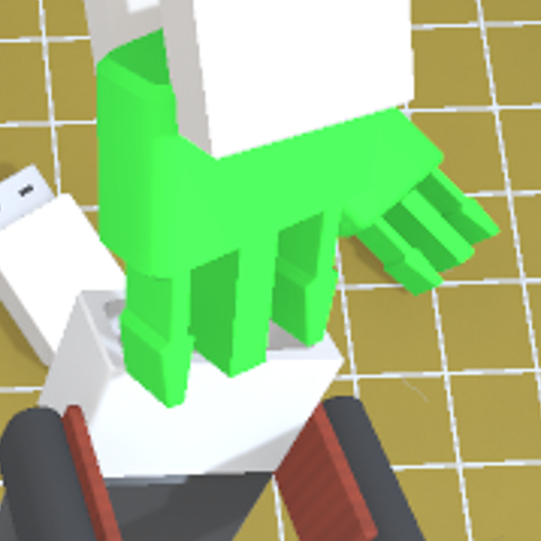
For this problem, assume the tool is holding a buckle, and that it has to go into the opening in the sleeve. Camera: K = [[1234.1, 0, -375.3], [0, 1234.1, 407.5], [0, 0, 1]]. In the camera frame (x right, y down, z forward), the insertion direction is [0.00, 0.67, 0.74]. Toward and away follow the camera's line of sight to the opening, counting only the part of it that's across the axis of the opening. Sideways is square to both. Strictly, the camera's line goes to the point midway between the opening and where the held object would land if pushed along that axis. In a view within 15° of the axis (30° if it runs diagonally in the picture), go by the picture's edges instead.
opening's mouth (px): (208,324)
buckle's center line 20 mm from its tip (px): (233,199)
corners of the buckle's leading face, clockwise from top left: (123,370), (273,303), (325,339), (168,409)
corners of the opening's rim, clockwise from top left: (99,300), (288,294), (320,348), (124,355)
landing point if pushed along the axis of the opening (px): (213,372)
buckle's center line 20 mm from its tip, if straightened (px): (298,207)
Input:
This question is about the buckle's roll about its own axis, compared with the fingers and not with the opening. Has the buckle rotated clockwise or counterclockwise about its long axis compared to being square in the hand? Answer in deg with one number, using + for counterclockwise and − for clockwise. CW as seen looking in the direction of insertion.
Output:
17
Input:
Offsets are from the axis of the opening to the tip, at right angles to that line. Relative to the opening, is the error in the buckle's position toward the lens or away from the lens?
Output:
Toward the lens
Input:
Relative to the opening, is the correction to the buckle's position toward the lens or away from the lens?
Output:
Away from the lens
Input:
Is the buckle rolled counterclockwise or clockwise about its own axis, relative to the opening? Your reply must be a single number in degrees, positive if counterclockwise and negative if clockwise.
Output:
17
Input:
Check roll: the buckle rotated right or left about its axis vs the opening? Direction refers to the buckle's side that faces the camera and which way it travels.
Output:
right
